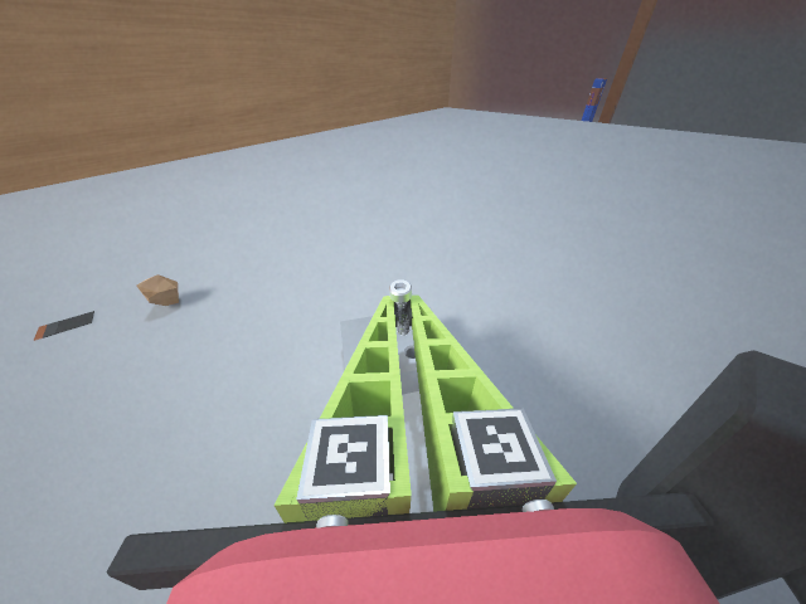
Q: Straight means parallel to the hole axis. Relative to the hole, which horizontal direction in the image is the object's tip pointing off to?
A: Right
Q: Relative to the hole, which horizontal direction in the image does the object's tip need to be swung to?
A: Left
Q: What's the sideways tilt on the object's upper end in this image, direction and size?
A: Left, 2°
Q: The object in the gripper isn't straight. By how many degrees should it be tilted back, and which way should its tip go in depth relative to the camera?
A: 5°, tip toward the camera
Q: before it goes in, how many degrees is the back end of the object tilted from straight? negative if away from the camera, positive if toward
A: +5°
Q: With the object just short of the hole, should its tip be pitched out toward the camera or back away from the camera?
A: Out toward the camera
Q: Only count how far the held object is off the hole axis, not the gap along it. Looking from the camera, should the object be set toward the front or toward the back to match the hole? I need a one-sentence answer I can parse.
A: It should be set toward the front.
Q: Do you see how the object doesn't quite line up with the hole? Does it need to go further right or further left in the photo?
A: It needs to go further right.
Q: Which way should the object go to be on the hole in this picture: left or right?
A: right
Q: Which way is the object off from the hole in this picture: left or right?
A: left
